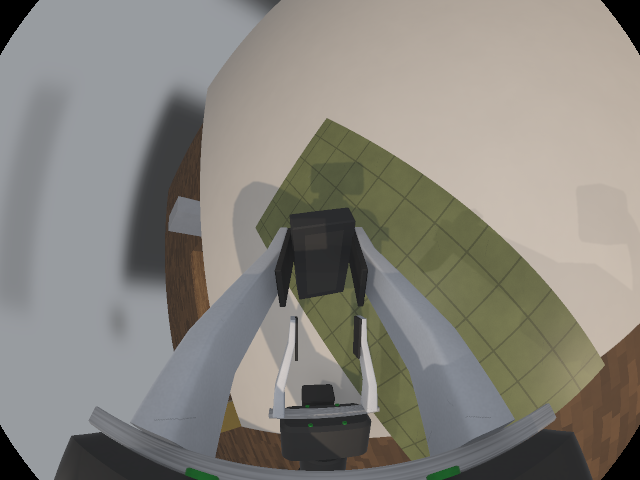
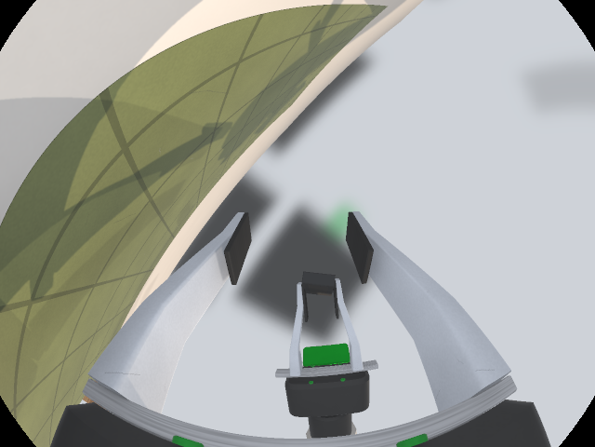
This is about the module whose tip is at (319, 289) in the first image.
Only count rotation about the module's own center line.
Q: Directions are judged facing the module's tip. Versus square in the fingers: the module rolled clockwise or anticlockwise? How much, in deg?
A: Clockwise, 12°
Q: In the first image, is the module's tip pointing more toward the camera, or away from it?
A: Away
